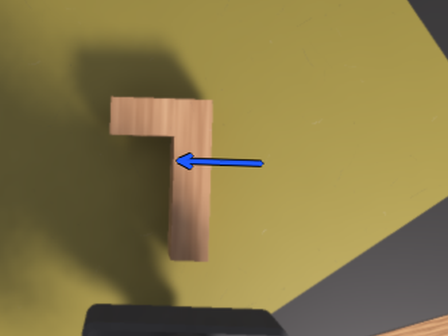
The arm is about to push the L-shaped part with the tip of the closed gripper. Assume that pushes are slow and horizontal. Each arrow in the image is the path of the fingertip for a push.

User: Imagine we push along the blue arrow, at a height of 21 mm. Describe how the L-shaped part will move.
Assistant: It slides along with almost no turn.
